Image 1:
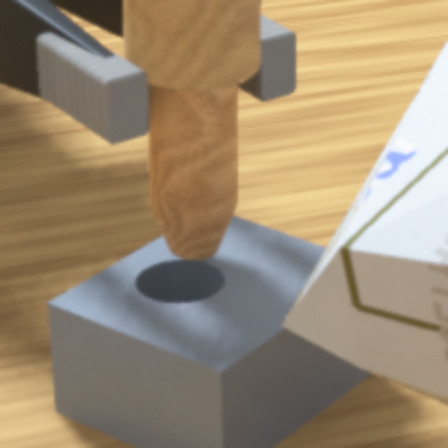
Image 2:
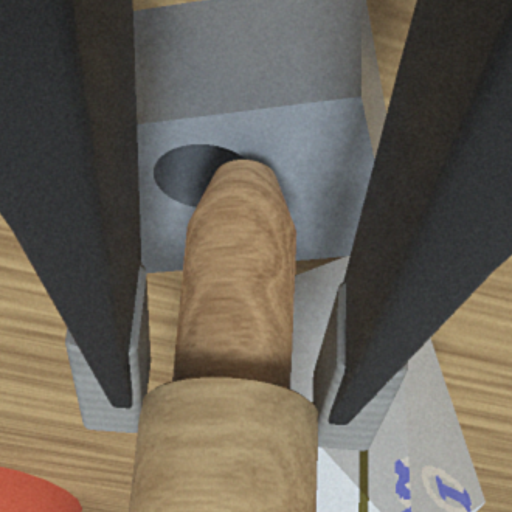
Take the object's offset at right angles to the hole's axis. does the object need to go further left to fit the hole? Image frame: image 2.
yes
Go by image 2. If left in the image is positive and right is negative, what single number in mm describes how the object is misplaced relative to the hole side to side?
-6.7 mm
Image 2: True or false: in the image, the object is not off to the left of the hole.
True
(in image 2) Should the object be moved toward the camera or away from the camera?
away from the camera
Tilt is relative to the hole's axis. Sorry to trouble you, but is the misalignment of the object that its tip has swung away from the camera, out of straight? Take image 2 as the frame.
No
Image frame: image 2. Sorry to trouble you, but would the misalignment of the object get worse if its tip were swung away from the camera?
No
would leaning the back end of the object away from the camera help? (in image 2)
no
